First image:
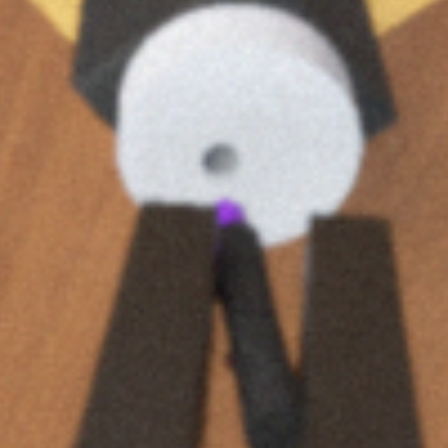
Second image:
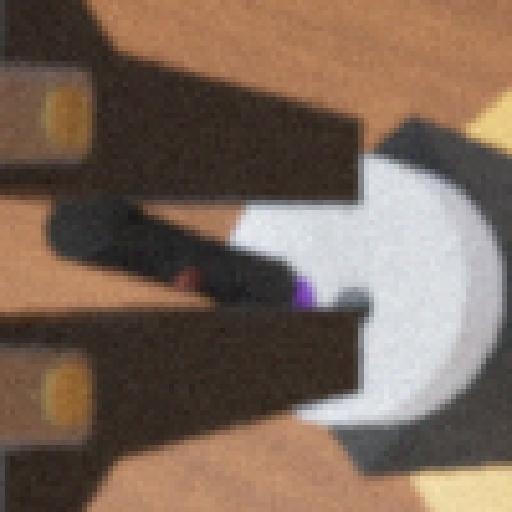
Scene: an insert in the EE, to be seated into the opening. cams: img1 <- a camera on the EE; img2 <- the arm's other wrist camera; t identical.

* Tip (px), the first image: (224, 206)
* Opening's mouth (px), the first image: (221, 160)
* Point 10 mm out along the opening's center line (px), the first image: (223, 204)
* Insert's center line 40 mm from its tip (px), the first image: (278, 433)
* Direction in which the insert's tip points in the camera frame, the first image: [-0.08, -0.45, 0.89]
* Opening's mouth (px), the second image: (352, 307)
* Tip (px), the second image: (306, 301)
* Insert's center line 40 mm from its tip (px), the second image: (80, 224)
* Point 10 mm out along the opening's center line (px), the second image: (310, 301)
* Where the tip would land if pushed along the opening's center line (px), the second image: (351, 306)
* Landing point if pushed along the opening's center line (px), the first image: (221, 160)
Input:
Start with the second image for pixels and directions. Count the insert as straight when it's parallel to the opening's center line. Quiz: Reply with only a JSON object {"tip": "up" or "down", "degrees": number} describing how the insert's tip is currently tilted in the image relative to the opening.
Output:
{"tip": "down", "degrees": 6.0}
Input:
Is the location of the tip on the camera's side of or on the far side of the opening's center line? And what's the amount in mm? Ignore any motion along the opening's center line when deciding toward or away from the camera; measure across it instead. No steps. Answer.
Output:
Far side, 0.1 mm
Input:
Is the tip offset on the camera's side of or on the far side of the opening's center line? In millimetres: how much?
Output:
Far side, 0.1 mm
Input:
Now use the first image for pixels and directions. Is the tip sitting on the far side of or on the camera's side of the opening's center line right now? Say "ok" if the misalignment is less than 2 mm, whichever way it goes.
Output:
ok
